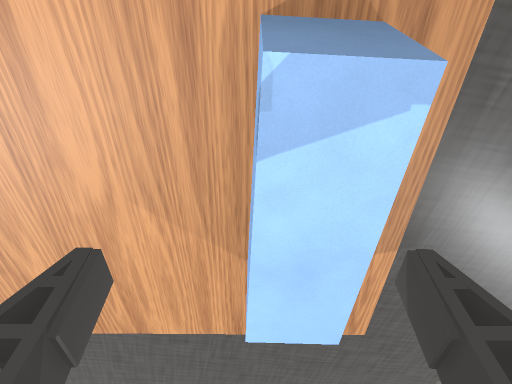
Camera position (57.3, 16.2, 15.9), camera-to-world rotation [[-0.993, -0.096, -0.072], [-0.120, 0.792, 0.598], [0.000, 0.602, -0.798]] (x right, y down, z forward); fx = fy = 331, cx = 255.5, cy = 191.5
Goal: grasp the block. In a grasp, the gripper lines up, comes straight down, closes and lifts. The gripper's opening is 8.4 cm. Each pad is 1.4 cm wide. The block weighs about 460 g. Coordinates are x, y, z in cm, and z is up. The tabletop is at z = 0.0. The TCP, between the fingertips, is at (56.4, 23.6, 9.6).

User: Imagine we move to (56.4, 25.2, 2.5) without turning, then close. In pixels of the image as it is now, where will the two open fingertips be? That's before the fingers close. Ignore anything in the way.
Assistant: (164, 172) and (336, 173)

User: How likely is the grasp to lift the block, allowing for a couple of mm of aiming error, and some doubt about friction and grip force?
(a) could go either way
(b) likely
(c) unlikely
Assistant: c

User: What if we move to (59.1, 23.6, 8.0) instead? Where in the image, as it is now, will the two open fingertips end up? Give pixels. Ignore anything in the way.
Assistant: (40, 220) and (303, 221)

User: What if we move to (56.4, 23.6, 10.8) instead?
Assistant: (92, 300) and (415, 301)

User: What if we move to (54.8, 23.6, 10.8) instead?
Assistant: (153, 305) and (473, 307)

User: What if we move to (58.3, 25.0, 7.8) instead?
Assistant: (78, 246) and (317, 247)

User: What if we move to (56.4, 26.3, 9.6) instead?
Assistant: (120, 317) and (369, 318)

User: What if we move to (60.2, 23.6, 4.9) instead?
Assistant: (52, 163) and (266, 164)
